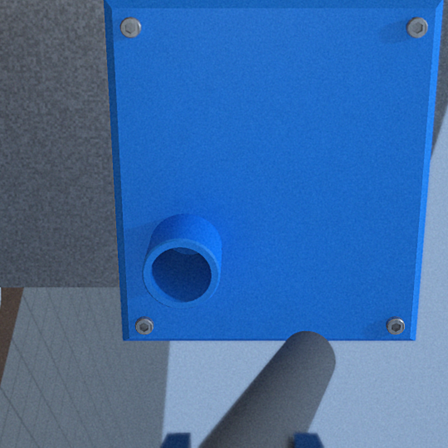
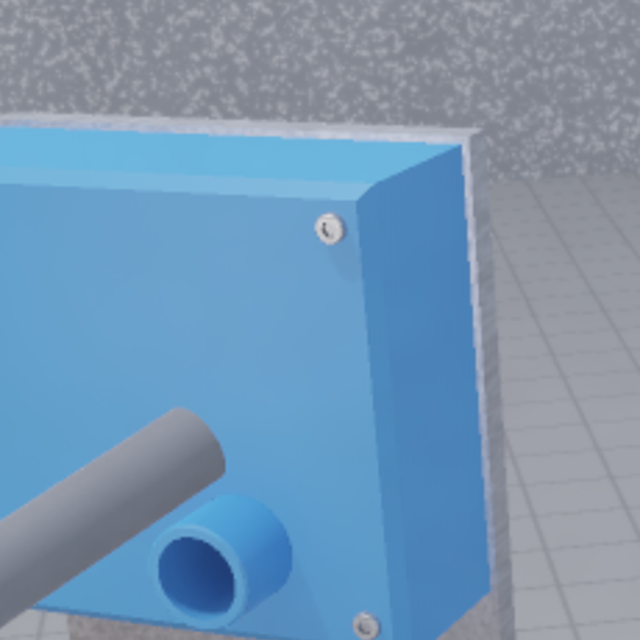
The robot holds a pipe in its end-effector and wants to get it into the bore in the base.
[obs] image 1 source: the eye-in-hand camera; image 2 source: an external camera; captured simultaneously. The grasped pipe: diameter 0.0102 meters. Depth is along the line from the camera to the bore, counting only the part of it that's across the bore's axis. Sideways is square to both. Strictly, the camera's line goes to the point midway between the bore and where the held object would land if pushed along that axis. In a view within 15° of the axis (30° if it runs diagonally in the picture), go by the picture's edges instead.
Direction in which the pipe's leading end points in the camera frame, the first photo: [0.25, 0.08, 0.96]
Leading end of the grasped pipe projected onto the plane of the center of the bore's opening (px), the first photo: [302, 322]
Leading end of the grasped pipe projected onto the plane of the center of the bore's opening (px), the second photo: [246, 414]
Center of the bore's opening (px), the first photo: [180, 275]
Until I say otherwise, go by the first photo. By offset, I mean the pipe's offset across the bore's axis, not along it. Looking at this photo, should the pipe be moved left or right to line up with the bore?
It should be moved left.
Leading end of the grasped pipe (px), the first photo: [307, 359]
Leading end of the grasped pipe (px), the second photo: [196, 443]
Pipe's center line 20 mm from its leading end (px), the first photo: [287, 392]
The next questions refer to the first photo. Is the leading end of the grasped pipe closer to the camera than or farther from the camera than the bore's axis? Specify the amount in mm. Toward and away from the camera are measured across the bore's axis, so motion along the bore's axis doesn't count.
11 mm farther
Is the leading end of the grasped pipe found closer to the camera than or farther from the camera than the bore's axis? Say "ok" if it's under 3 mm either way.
Farther
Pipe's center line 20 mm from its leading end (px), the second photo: [71, 527]
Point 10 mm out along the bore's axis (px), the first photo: [175, 302]
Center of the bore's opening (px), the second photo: [196, 579]
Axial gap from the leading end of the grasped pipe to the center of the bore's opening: 12 mm
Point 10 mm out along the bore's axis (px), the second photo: [155, 607]
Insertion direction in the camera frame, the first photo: [0.00, -0.27, 0.96]
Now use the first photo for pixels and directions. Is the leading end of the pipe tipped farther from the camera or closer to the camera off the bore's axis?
Farther
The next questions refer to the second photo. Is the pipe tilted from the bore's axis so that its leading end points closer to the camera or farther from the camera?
Closer
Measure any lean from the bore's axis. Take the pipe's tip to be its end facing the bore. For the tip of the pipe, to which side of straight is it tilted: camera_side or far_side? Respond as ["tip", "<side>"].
["tip", "camera_side"]
